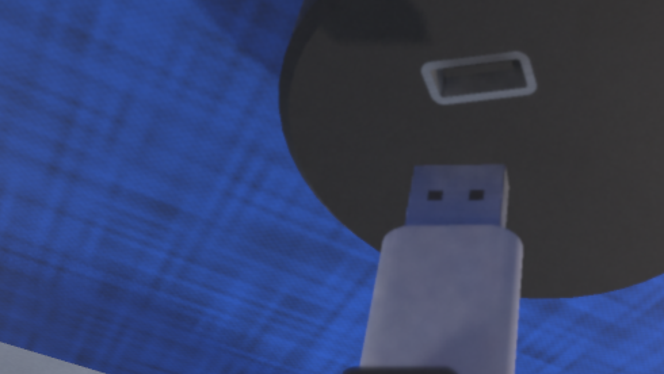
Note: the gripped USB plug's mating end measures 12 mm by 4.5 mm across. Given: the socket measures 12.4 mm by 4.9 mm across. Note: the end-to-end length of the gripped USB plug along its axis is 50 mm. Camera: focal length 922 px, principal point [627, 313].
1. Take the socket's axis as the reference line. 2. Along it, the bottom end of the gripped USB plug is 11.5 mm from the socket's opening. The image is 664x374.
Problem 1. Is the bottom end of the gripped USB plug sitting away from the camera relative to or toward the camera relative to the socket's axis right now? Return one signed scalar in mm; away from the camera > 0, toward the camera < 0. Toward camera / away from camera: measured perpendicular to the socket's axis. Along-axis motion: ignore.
7.2

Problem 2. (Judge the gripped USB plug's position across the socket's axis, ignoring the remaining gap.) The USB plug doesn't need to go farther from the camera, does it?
No, it doesn't.

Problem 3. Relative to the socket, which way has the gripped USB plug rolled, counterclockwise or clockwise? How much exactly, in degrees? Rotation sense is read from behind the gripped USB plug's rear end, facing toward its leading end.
clockwise, 8.5 degrees

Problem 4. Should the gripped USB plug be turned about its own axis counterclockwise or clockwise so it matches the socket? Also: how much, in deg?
counterclockwise, 8.5 degrees

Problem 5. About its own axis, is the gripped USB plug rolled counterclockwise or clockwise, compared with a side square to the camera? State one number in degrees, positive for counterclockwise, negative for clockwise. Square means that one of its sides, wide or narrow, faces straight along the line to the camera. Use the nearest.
13.2

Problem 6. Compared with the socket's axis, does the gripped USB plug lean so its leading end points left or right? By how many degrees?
left, 0.9 degrees

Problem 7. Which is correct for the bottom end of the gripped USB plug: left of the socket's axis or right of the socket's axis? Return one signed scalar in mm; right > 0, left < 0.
-0.3
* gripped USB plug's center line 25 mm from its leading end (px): [443, 328]
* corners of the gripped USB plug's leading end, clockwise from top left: [414, 164], [505, 163], [509, 187], [420, 188]
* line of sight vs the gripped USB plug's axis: 45.7 degrees
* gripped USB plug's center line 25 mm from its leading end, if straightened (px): [439, 328]
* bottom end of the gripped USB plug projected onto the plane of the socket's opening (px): [471, 117]
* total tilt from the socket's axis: 1.0 degrees
